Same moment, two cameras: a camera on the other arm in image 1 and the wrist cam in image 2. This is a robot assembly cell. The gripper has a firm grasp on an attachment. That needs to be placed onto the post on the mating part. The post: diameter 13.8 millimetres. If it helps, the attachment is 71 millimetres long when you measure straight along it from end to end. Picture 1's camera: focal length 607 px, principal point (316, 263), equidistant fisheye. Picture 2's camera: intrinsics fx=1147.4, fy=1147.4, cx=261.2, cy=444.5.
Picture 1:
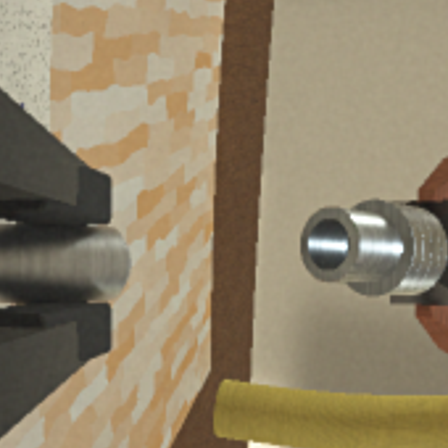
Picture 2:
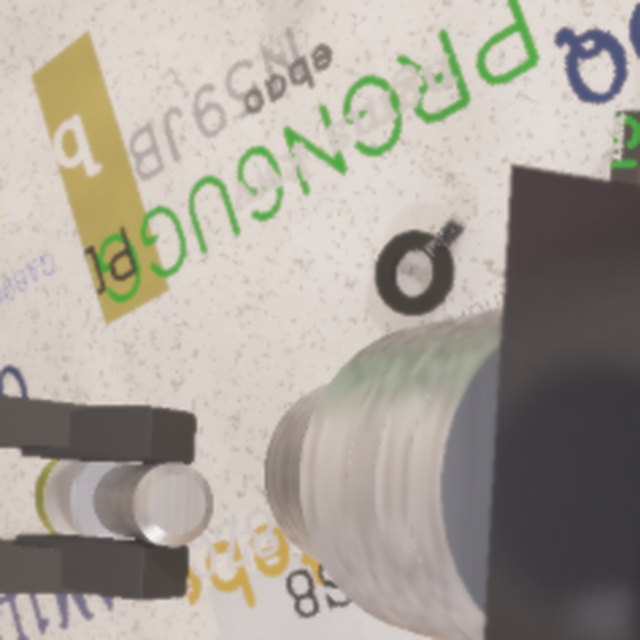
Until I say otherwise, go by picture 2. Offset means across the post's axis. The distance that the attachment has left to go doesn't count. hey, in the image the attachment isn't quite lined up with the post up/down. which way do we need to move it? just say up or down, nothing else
down
